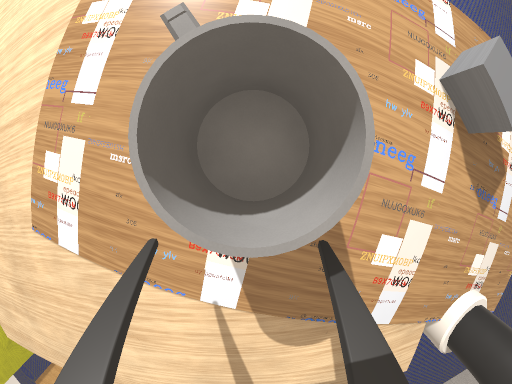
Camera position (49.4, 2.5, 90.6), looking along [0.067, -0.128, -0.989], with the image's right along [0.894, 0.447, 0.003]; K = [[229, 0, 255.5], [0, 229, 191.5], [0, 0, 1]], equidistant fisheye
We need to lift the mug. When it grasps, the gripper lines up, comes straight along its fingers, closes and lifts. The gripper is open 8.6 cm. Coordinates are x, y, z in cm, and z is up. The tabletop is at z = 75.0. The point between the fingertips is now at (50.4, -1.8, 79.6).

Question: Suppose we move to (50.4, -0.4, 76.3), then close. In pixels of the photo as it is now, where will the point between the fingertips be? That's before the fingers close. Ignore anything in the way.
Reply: (249, 206)

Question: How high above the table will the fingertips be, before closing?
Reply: 1.3 cm

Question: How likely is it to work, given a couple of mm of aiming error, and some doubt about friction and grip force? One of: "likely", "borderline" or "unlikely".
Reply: unlikely
